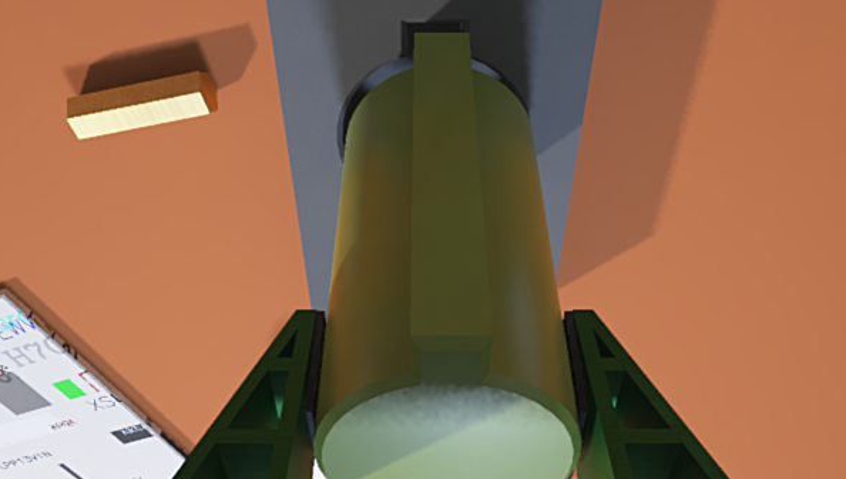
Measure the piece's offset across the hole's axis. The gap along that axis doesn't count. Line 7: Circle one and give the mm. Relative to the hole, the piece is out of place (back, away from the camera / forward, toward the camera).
Forward, toward the camera, 2 mm
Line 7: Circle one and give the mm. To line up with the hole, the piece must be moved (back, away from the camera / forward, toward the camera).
Back, away from the camera, 2 mm
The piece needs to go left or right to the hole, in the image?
Left
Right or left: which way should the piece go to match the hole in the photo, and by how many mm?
Left, 1 mm
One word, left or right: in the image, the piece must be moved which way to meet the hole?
left
